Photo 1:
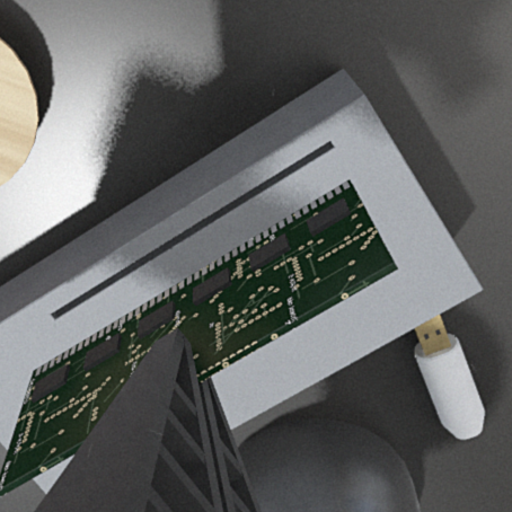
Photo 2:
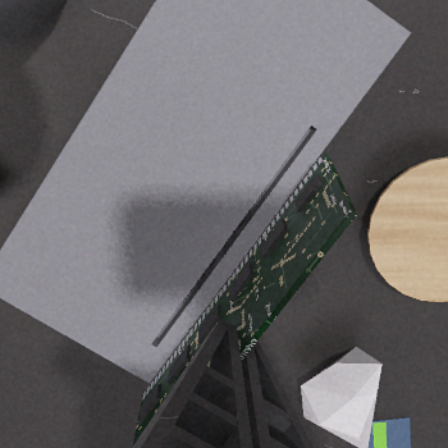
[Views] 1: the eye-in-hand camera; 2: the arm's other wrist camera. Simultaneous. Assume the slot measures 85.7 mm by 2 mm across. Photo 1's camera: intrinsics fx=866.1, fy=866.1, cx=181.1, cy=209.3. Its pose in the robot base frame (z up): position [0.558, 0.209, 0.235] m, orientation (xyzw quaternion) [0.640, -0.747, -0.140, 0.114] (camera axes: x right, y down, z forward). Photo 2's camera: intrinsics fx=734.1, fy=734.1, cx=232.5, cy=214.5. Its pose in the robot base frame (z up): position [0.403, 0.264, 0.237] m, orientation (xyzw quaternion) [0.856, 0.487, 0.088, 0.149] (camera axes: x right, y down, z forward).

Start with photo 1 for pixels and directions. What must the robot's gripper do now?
It's lined up and straight, so push it straight in.
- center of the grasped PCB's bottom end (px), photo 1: (186, 281)
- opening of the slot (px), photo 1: (187, 234)
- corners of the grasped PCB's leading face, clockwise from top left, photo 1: (40, 366), (341, 183), (345, 189), (44, 370)
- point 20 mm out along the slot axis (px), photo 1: (186, 266)
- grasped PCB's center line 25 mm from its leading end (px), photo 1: (185, 336)
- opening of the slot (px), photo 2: (229, 242)
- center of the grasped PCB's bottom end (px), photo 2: (230, 282)
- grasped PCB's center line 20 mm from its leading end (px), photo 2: (230, 317)
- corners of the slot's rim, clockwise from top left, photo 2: (308, 130), (313, 134), (159, 344), (153, 340)
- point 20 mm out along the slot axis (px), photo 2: (229, 270)
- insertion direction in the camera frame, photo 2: [-0.01, -0.34, 0.94]
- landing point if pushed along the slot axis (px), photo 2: (230, 242)
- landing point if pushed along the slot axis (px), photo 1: (186, 234)
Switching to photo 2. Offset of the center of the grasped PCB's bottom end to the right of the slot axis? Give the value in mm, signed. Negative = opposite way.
0.1
